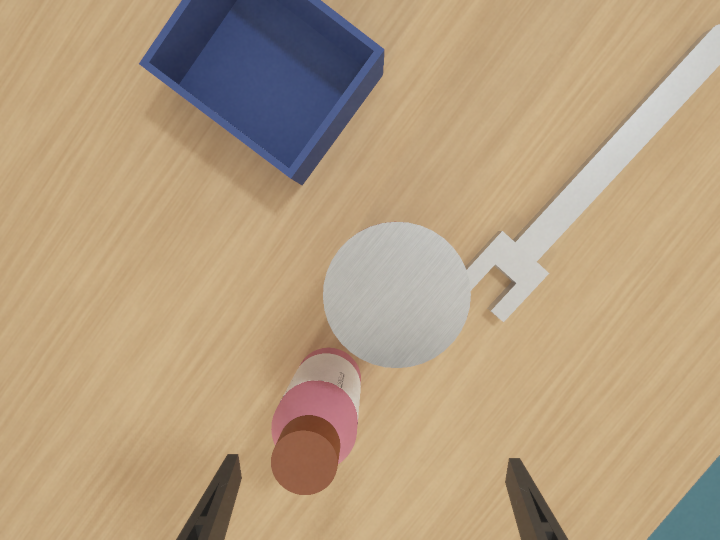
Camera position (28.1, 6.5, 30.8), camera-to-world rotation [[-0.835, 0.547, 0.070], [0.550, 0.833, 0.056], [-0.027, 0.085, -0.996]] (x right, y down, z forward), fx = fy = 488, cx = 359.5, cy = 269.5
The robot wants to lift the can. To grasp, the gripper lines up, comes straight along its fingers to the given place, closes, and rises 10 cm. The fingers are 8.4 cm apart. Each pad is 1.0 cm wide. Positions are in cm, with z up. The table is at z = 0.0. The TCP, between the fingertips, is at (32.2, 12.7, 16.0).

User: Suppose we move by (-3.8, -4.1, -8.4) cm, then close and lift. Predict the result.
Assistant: It's held firmly, and lifts cleanly.

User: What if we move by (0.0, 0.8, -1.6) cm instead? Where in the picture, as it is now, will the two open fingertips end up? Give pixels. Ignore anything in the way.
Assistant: (265, 463) and (506, 466)

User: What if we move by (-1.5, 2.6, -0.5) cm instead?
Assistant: (326, 499) and (584, 503)

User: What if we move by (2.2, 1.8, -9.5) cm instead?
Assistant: (275, 427) and (438, 429)

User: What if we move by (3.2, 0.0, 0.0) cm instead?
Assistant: (158, 518) and (420, 522)

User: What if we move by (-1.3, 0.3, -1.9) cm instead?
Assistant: (288, 427) and (527, 430)

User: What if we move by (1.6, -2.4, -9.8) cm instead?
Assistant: (240, 352) and (403, 353)

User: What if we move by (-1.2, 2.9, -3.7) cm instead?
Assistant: (330, 464) and (546, 467)

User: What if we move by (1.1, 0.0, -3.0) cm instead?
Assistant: (237, 443) and (459, 446)
